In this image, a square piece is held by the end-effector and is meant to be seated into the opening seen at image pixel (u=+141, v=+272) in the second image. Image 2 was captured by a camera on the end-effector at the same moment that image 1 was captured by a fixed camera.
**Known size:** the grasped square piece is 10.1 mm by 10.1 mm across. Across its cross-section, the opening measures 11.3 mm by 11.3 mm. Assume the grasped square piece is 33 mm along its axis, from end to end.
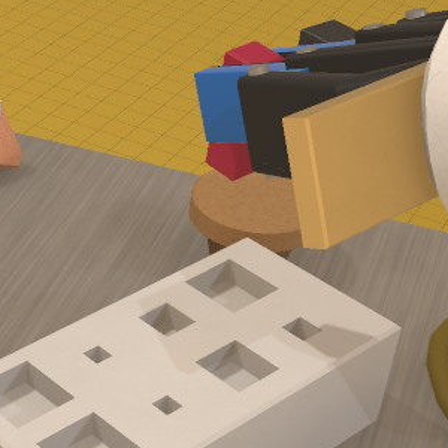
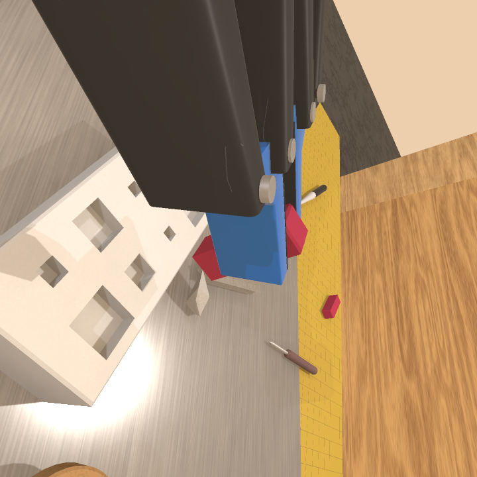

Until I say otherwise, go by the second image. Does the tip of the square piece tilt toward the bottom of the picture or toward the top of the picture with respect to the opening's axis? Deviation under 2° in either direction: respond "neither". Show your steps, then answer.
Tip at x=206, y=259
30 mm back along its center line: x=288, y=230
If it were straight, that would be at x=291, y=238
The difference has a component of 8.5 px toward the top of the picture
At about 3.75 px/mm, that's 8.5 / 3.75 = 2.3 mm
Its back end leans asin(2.3 / 30) = 4° that way, so its tip points toward the bottom of the picture
Answer: down
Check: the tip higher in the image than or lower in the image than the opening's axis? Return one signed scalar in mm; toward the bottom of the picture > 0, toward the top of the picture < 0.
+1.2
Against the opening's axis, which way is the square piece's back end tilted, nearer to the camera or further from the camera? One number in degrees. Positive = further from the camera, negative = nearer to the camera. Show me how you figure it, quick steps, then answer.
If it were straight, the square piece would be seen about 50° from end-on
It's seen about 50° from end-on
Its back end leans 50 - 50 = 0°
Answer: 0
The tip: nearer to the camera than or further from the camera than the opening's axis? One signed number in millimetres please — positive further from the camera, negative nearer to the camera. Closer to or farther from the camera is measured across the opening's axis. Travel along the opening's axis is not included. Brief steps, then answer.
The second image: tip at x=206, y=259, opening at x=141, y=272
The first image: tip at x=232, y=167, opening at x=167, y=318
Let g be the gap along the axis, d the offset away from the second image's camera, and s the offset downward in the second image
s ≈ 1.2 mm
In the second image it looks 20.3 mm out along the axis: 0.64 g + 0.77 d = 20.3
In the first image it looks 40.4 mm out along the axis: 0.81 g - 0.16 d + 0.57 s = 40.4
Solving: g = 46.6 mm, d = -12.4 mm
Answer: -12.4
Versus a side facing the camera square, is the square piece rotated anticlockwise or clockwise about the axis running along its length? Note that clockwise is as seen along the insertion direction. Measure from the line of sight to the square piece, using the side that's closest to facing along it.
anticlockwise
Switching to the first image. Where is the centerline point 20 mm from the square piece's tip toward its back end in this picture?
x=246, y=99
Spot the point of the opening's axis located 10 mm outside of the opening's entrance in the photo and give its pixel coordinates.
x=170, y=289
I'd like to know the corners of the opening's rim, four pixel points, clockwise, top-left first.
x=138, y=316, x=167, y=301, x=196, y=320, x=167, y=336
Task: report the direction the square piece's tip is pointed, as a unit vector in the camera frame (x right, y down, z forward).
[-0.05, 0.73, 0.68]
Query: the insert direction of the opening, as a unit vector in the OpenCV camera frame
[-0.03, 0.78, 0.62]
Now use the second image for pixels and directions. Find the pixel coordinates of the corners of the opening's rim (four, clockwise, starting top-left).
x=139, y=253, x=155, y=272, x=142, y=291, x=125, y=271
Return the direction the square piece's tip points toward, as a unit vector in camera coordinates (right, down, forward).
[-0.76, 0.29, 0.58]
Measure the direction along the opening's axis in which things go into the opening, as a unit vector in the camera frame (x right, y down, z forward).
[-0.79, 0.22, 0.57]
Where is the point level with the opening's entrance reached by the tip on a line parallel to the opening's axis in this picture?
x=117, y=281
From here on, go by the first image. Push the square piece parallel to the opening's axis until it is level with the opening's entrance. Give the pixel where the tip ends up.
x=210, y=314
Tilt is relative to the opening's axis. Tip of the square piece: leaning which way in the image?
Left
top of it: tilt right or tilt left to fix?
left
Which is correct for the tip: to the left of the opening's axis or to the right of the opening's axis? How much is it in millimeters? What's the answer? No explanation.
11.8 mm right
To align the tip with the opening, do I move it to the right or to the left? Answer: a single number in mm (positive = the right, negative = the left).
-11.8
